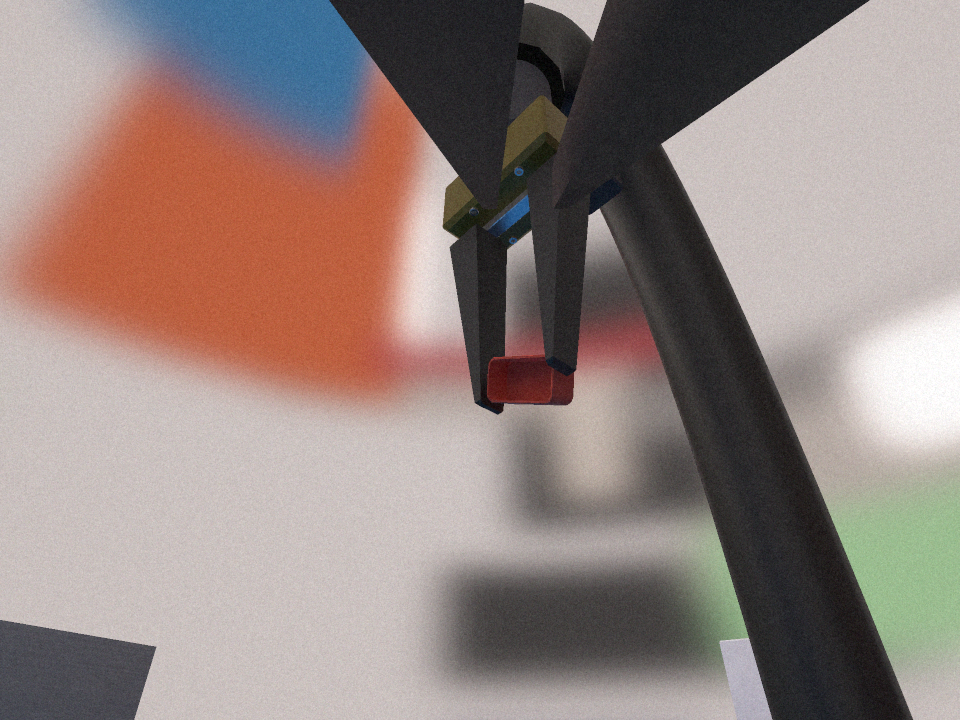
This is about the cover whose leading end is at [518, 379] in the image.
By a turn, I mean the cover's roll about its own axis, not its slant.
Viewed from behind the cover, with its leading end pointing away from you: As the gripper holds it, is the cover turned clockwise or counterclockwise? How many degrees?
Counterclockwise, 24.1 degrees

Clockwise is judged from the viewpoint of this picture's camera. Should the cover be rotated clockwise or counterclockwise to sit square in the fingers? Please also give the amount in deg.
Counterclockwise, 24.1 degrees

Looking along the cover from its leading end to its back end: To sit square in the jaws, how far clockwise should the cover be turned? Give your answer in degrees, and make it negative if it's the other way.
-24.1
